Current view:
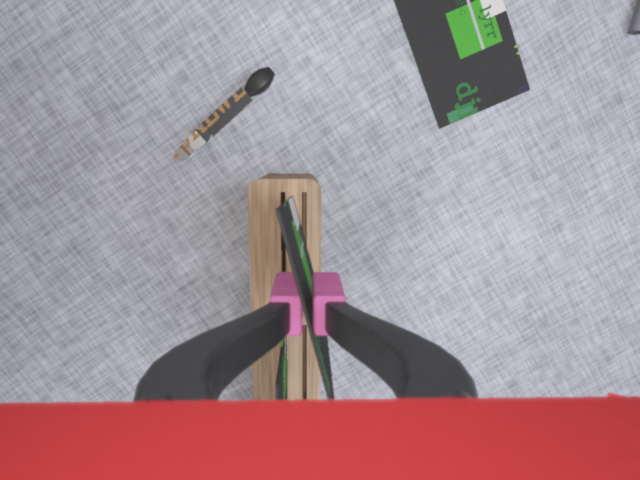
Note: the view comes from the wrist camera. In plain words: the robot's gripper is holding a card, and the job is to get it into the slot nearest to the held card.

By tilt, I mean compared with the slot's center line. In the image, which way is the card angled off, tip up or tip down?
Tip down

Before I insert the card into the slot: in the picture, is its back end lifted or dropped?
Lifted

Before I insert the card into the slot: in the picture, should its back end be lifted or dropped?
Dropped

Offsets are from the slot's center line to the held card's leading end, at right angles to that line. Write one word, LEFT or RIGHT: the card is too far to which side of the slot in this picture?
RIGHT

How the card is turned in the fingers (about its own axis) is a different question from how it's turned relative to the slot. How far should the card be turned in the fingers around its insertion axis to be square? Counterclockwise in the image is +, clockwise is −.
-14.9°

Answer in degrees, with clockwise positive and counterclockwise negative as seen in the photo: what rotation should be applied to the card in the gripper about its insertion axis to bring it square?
+14.9°

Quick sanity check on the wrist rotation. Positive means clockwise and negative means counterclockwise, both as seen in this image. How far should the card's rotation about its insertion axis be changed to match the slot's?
14.9°
